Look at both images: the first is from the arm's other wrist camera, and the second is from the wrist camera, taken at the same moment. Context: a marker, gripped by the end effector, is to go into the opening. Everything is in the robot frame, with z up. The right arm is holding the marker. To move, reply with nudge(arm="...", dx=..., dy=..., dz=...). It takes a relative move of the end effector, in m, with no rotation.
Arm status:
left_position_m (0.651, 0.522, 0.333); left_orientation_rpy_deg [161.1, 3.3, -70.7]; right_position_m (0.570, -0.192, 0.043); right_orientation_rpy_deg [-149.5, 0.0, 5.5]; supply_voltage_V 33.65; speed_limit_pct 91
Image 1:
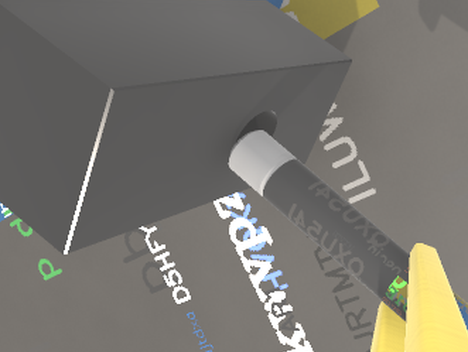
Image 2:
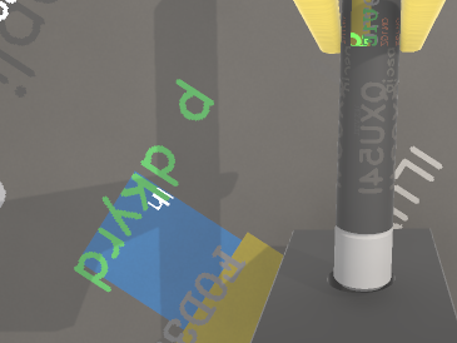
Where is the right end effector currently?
(0.570, -0.192, 0.043)
